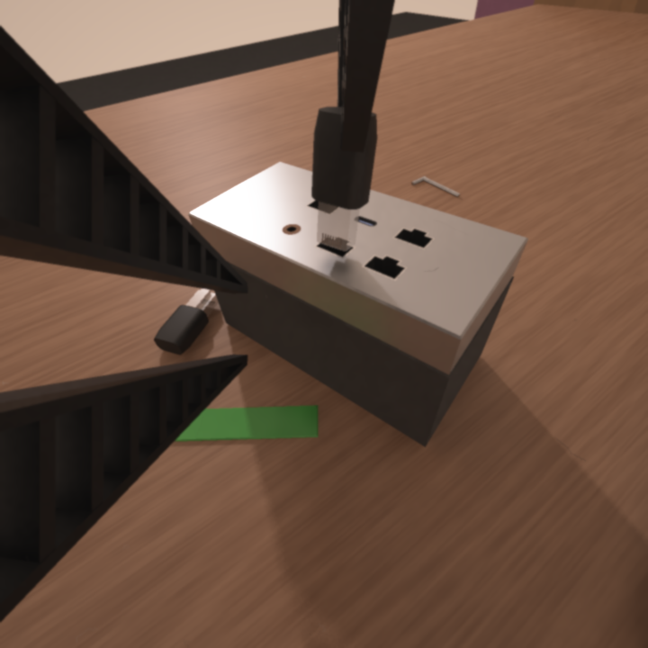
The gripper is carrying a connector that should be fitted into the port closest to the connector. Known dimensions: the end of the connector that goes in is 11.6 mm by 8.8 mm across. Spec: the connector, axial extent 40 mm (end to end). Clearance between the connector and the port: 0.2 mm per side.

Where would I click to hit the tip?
[335, 243]
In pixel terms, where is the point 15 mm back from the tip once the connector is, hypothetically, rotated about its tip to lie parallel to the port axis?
[334, 203]
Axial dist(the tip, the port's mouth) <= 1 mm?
no
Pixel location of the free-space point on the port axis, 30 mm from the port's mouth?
[331, 164]
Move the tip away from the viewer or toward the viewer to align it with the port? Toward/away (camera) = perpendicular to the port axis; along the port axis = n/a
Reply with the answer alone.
away
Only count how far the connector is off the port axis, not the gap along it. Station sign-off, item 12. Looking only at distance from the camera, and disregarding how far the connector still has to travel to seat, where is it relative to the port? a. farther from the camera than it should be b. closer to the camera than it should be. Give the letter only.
b
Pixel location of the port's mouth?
[334, 246]
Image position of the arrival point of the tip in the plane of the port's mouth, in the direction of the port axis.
[336, 255]
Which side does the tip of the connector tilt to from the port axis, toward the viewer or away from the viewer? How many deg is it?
8.5° toward
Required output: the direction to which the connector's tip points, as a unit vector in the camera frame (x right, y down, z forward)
[-0.06, 0.78, 0.63]
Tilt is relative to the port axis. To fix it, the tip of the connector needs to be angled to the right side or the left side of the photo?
It needs to be angled to the right side.
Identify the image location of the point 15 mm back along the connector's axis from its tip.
[339, 200]
